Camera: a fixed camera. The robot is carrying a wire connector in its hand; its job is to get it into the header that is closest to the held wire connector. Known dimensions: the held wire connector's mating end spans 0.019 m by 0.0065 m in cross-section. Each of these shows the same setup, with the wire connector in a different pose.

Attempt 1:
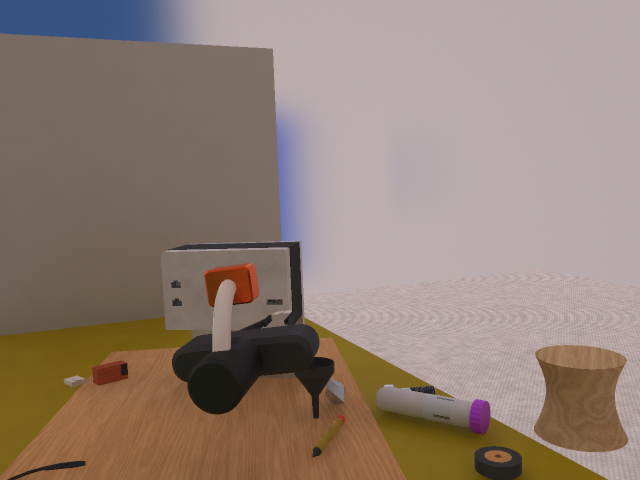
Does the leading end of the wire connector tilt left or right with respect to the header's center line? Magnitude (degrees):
3.3° left
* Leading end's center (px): (284, 313)
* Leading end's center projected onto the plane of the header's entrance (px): (287, 310)
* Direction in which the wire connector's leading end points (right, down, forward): [0.09, -0.02, 1.00]

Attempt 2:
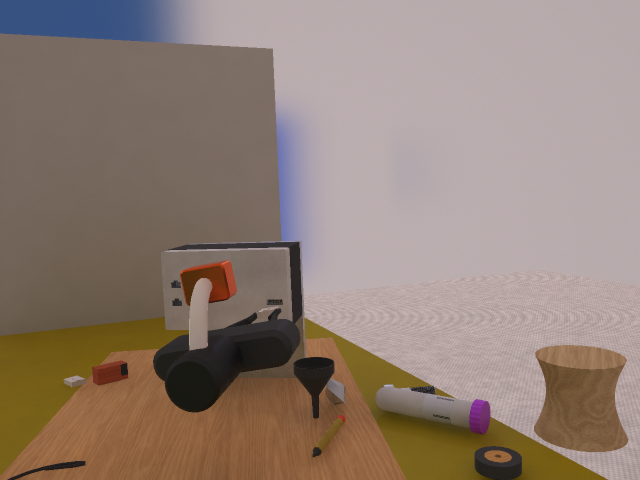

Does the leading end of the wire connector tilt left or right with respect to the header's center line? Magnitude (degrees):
0.9° left
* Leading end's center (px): (270, 310)
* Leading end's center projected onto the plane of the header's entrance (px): (274, 306)
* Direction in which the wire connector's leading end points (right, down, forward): [0.13, -0.06, 0.99]

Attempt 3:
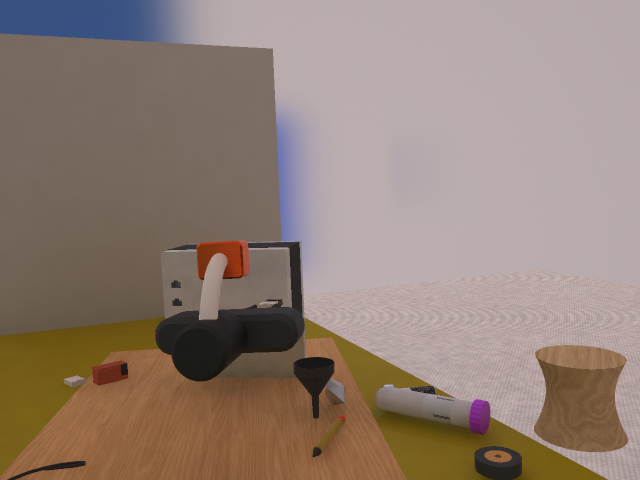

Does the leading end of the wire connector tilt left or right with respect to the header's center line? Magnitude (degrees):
1.4° left
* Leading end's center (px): (270, 304)
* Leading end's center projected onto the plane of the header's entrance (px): (274, 300)
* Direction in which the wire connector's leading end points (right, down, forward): [0.12, -0.03, 0.99]

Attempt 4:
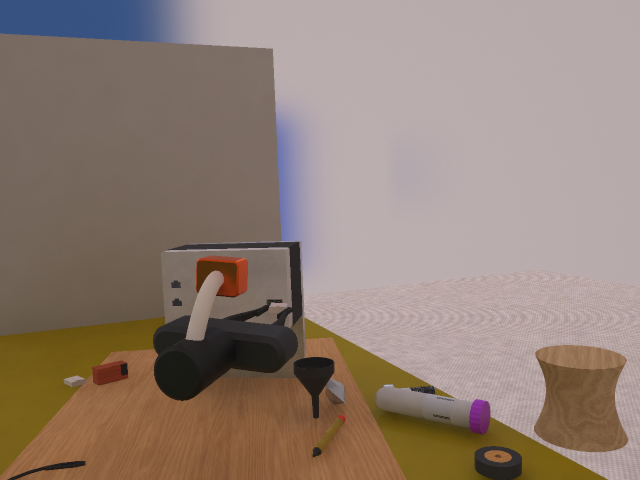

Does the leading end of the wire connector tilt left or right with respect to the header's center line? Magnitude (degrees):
8.4° left
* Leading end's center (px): (279, 305)
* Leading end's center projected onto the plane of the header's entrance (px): (281, 303)
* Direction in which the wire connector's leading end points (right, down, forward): [0.00, -0.08, 1.00]

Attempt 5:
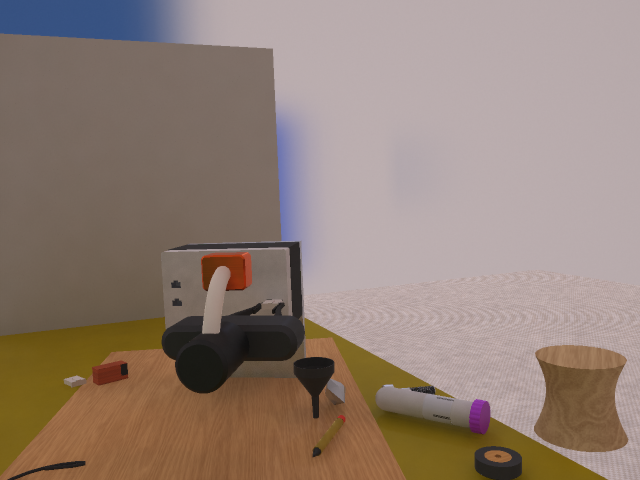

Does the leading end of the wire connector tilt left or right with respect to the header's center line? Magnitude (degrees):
0.0°
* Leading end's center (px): (274, 302)
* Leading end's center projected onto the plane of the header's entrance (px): (274, 302)
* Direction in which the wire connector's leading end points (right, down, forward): [0.15, -0.09, 0.99]

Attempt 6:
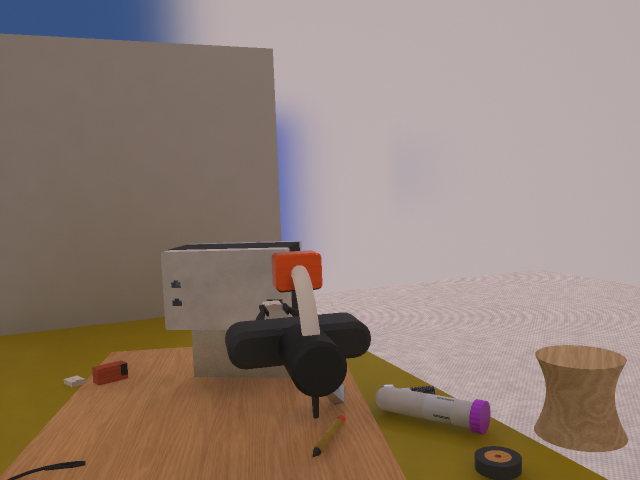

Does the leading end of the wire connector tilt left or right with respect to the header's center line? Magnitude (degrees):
21.3° left
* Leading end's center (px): (270, 303)
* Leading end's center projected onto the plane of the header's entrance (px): (274, 300)
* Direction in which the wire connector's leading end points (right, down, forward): [-0.22, -0.09, 0.97]
